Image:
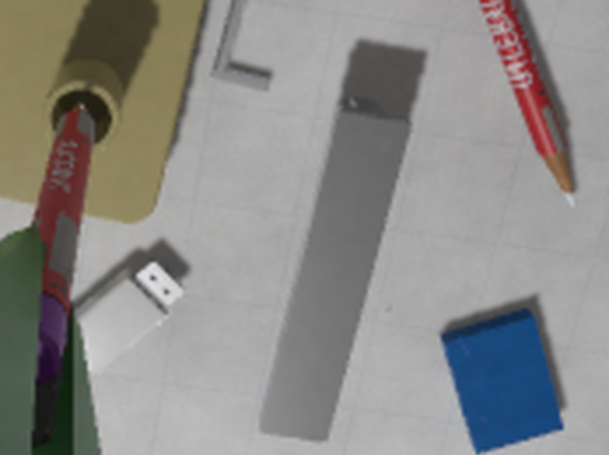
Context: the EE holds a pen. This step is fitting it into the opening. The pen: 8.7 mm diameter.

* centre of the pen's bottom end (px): x=81, y=104
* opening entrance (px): x=81, y=118
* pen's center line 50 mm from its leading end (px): x=67, y=171
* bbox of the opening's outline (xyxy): [50, 89, 111, 147]
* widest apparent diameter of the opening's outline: 61 px
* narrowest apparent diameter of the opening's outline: 58 px
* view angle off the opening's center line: 15°
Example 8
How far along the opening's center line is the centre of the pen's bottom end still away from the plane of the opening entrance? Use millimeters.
Unclear from this far: probably 0 to 13 mm. A closer look would settle it.
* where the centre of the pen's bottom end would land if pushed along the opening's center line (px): x=81, y=102
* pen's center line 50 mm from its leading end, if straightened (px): x=66, y=163
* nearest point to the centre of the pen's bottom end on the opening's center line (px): x=80, y=120
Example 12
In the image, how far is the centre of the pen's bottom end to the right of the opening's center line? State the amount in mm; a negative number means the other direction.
0
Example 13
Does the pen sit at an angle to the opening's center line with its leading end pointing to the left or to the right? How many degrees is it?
0°
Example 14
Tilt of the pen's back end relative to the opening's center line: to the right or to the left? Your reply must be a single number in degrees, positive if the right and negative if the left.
0
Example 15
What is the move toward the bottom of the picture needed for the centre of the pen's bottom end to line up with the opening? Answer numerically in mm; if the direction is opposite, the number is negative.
4
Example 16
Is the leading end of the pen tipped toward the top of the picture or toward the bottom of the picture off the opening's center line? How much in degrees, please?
up, 2°
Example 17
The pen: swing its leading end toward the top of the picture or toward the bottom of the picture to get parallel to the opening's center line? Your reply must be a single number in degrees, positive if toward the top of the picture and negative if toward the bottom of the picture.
-2
